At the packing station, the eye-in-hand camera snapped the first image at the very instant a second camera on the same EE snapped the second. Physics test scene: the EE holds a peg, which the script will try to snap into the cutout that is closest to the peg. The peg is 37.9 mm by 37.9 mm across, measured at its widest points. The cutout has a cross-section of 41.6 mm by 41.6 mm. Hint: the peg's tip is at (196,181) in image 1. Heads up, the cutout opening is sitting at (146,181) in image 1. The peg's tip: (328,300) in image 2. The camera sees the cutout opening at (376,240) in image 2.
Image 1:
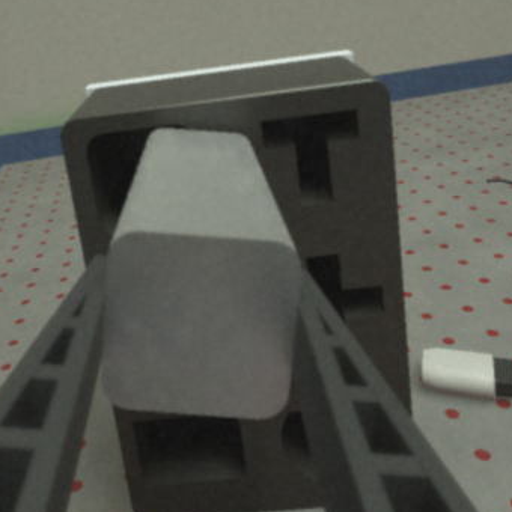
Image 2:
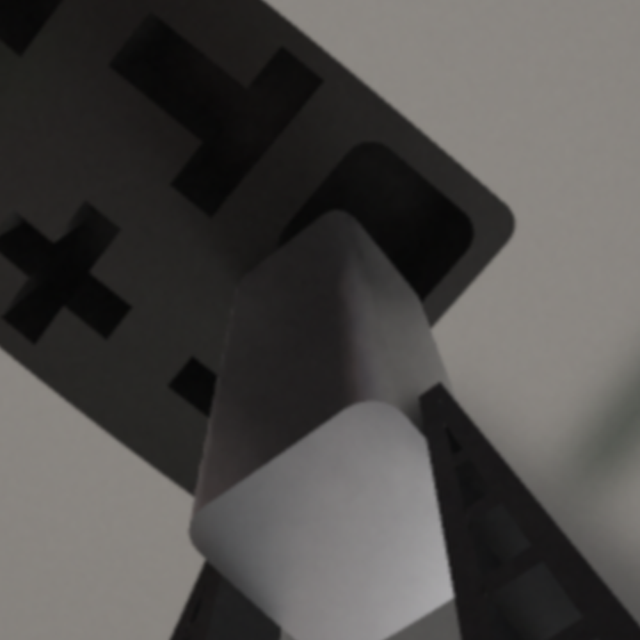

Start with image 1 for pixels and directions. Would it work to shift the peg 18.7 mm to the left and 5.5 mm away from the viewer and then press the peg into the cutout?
Not yet. Swing the peg's back end 5° away from the viewer, pivoting on its tip. Turn it 12° anticlockwise, as seen from its back end. Then make that move, and push it straight in.
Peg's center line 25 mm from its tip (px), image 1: (197,202)
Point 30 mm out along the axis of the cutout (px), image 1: (137,212)
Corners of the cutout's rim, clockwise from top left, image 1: (82,135), (192,121), (207,225), (101,237)
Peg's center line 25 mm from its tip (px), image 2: (332,337)
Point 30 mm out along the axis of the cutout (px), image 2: (382,267)
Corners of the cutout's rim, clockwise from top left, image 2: (366,129), (485,230), (384,344), (265,249)
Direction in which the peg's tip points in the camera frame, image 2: [-0.03, -0.28, 0.96]
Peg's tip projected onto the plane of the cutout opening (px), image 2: (328,294)
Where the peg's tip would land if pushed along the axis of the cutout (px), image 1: (196,175)
